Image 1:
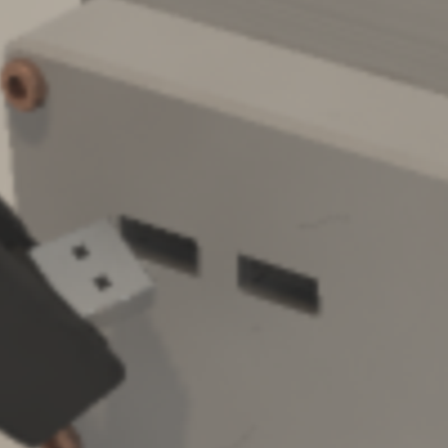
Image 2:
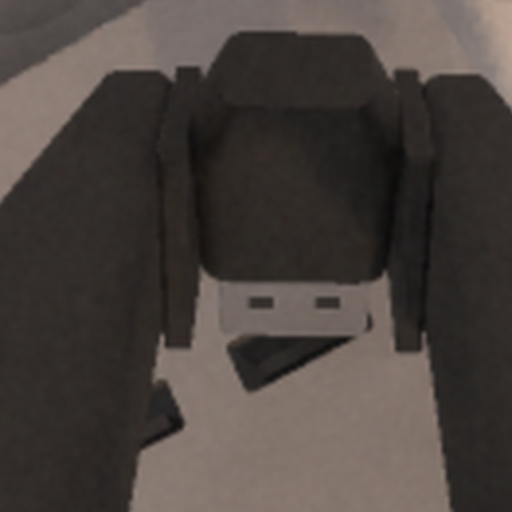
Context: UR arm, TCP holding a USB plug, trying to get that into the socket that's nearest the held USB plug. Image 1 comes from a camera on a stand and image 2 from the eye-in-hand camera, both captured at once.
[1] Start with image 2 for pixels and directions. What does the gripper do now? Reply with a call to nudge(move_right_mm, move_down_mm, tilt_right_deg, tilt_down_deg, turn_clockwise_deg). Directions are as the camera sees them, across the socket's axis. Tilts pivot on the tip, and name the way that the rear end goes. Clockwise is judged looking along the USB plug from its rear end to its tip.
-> nudge(-0.7, 1.0, -16, 16, -24)
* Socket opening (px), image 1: (159, 246)
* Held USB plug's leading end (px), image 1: (131, 260)
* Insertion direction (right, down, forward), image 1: [0.56, -0.46, 0.69]
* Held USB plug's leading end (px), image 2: (293, 313)
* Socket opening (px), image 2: (299, 336)
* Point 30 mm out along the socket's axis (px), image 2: (175, 241)
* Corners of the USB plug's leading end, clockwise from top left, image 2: (223, 289), (364, 291), (365, 337), (221, 335)
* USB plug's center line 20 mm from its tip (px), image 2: (295, 175)
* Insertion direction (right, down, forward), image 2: [0.29, 0.43, 0.86]
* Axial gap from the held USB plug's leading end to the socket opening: 4.0 mm
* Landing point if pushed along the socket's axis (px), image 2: (306, 324)
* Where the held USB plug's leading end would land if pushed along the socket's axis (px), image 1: (153, 248)
